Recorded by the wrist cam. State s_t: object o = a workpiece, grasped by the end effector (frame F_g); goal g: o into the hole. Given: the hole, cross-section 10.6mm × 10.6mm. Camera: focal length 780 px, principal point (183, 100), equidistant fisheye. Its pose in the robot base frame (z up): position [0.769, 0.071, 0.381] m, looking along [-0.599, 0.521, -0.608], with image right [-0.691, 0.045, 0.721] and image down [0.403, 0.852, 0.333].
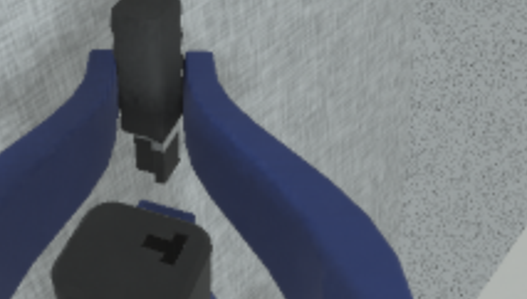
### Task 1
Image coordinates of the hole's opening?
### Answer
(162, 244)
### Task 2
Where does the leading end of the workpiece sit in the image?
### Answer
(156, 169)
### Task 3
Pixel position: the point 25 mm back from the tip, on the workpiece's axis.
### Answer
(151, 94)
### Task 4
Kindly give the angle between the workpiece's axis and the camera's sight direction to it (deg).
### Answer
48.2
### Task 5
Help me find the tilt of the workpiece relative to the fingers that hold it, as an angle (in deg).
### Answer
78.5
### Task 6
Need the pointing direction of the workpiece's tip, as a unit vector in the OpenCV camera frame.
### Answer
[0.03, 0.80, 0.60]
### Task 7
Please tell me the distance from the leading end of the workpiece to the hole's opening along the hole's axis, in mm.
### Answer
15
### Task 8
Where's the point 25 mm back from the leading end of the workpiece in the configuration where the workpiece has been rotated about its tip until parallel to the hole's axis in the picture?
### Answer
(152, 97)
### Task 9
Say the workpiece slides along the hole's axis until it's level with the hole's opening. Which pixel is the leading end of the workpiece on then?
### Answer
(158, 206)
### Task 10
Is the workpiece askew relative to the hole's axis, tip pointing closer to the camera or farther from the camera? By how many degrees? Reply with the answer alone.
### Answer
3.5° closer
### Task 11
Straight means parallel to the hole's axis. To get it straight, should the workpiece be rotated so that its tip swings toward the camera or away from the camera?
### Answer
Away from the camera
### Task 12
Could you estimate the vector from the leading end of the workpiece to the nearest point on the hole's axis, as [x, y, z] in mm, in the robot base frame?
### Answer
[9.0, 2.2, 10.5]
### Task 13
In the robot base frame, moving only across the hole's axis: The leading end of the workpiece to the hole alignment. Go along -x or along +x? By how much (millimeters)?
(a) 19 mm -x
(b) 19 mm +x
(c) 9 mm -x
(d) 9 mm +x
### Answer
d
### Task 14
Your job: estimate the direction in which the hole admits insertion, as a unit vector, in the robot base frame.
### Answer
[-0.09, 0.99, -0.13]
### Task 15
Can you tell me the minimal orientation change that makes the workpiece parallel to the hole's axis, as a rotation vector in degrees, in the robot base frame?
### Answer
[-3, 0, 2]
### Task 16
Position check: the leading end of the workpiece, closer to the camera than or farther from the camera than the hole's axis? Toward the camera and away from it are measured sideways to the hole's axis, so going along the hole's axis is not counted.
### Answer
Farther
